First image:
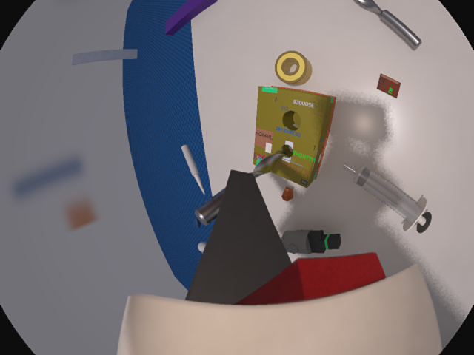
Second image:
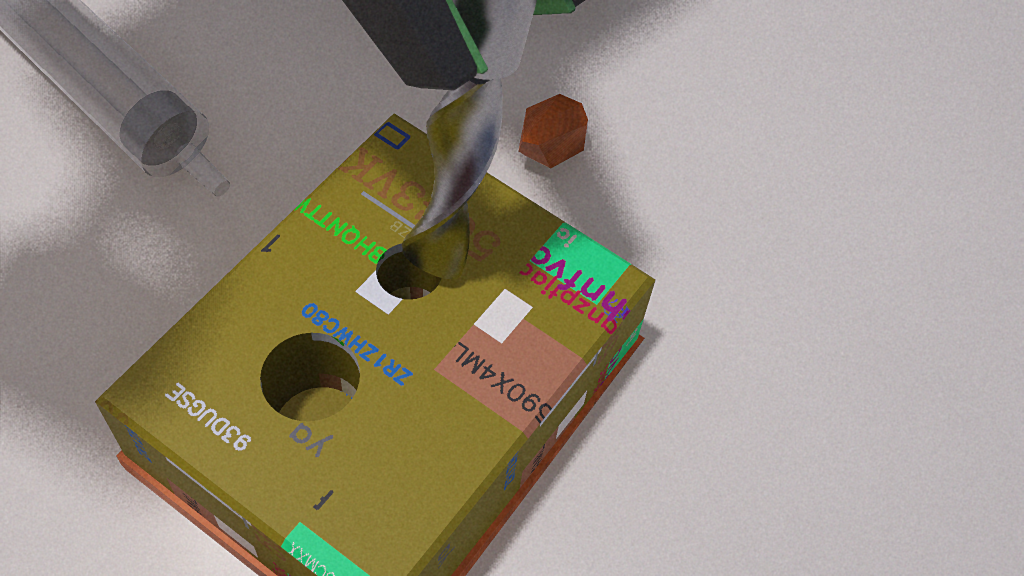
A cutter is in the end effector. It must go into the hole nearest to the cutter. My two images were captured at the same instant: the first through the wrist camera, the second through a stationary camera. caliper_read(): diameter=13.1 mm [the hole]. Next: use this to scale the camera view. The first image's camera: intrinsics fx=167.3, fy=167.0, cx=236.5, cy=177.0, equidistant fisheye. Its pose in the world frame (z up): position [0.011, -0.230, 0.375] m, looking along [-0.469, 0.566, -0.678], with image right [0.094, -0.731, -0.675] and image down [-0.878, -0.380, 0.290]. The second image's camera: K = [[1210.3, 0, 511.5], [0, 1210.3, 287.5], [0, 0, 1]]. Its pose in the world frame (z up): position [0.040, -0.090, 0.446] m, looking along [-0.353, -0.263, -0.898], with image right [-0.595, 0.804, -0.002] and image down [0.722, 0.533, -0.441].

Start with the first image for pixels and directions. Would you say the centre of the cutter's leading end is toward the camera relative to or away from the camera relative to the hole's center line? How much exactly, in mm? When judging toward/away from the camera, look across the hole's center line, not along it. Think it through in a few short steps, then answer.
The first image: leading end at [281, 153], hole at [286, 151]
The second image: leading end at [431, 262], hole at [409, 270]
Let g be the gap along the axis, d the offset away from the first image's camera, and s the offset downward in the first image
s ≈ -0.7 mm
In the first image it looks 5.6 mm out along the axis: 0.53 g + 0.85 d = 5.6
In the second image it looks 4.4 mm across the axis (right is positive): 1.0 d - 0.06 s = 4.4
Solving: g = 3.6 mm, d = 4.4 mm
Answer: Away, 4.4 mm
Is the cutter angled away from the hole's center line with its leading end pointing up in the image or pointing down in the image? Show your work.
Leading end at [281, 153]
50 mm back along its center line: [245, 182]
If it were straight, that would be at [246, 172]
The difference has a component of 8.2 px down in the image
At about 1.36 px/mm, that's 8.2 / 1.36 = 6.0 mm
Its rear end leans asin(6.0 / 50) = 7° that way, so its leading end points up in the image
Answer: Up
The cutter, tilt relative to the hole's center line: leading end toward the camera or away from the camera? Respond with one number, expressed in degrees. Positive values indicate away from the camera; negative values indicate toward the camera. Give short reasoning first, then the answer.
If it were straight, the cutter would be seen about 34° from end-on
It's seen about 44° from end-on
Its rear end leans 44 - 34 = 10° away from the camera, so its leading end points toward the camera
Answer: -10
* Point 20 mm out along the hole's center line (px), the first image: [276, 157]
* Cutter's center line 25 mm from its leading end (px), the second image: [453, 172]
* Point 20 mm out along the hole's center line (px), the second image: [407, 213]
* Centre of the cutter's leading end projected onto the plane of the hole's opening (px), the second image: [431, 272]
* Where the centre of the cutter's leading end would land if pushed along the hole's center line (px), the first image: [283, 152]
